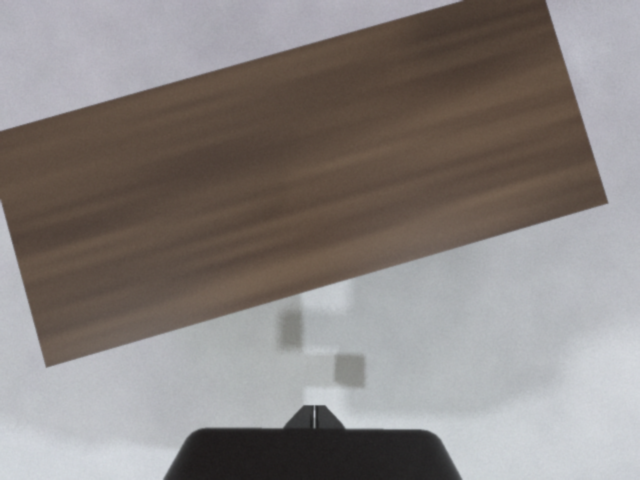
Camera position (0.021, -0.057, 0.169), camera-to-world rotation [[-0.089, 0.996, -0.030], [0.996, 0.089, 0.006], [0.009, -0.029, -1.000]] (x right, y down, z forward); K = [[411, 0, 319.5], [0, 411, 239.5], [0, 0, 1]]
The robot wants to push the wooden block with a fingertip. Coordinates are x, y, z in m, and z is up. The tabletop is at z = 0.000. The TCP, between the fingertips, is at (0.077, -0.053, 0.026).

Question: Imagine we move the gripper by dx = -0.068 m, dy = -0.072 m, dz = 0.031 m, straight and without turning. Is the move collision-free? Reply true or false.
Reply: false

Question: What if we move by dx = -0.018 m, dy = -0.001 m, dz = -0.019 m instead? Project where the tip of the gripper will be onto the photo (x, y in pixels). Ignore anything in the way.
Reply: (315, 350)

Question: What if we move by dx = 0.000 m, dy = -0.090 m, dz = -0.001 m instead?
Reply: (54, 394)

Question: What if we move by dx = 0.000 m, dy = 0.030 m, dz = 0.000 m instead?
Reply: (401, 425)

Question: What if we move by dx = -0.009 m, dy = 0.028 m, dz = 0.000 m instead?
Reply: (398, 399)

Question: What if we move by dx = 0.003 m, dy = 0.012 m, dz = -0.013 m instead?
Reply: (346, 416)
